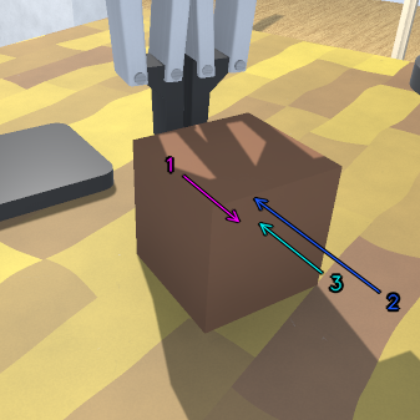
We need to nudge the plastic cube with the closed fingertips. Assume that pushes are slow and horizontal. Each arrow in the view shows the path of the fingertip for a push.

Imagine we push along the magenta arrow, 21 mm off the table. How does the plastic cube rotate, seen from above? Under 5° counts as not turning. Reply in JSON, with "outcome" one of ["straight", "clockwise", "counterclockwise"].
{"outcome": "clockwise"}
